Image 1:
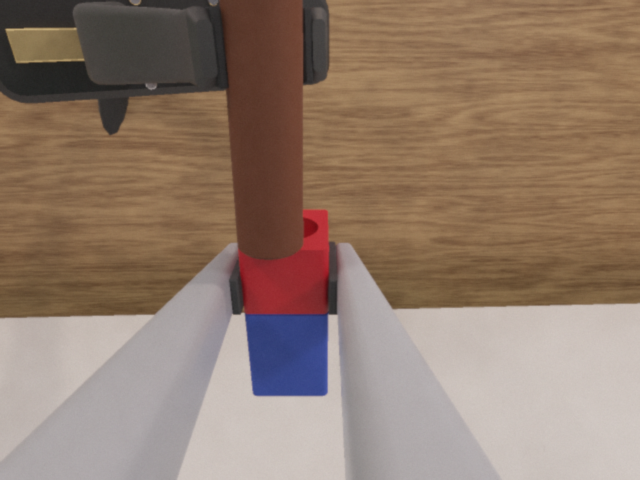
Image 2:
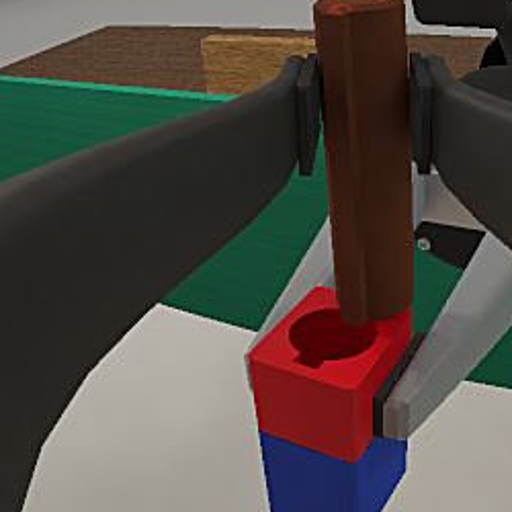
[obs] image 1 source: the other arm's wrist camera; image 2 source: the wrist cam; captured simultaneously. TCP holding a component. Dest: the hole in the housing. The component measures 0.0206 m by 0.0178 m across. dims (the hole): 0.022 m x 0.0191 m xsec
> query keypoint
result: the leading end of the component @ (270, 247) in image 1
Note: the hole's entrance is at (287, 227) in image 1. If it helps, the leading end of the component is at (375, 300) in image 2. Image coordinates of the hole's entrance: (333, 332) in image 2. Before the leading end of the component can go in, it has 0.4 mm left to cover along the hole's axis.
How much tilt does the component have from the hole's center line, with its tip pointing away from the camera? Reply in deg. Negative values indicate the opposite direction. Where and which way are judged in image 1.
-1
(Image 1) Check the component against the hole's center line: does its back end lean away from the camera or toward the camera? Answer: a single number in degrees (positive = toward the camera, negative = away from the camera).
-1
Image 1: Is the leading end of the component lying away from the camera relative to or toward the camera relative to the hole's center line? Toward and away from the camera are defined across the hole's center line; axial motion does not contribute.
Toward
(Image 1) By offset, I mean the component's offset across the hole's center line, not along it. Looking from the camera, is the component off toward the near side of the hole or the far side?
Near side
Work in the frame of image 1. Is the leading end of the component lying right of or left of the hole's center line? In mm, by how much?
Left, 5 mm
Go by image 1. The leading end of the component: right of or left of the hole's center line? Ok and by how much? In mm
Left, 5 mm
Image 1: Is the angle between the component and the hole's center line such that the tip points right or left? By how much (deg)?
Left, 1°
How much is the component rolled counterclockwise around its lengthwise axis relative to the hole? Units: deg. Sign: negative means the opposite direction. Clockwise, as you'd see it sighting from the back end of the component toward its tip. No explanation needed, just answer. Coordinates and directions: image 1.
-1
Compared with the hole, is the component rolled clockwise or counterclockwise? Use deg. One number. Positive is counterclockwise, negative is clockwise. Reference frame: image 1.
-1
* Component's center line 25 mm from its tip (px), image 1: (267, 155)
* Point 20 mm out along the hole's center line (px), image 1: (284, 162)
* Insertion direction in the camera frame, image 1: [0.00, 0.90, 0.43]
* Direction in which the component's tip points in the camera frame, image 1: [-0.02, 0.91, 0.41]
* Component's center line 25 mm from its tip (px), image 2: (370, 203)
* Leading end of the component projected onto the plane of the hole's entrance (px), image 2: (375, 301)
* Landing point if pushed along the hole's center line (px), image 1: (270, 248)
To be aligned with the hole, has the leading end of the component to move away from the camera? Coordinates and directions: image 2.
No
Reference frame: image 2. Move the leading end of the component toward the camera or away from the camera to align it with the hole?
Toward
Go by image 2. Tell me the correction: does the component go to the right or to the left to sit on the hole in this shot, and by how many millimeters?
To the left, 10 millimeters
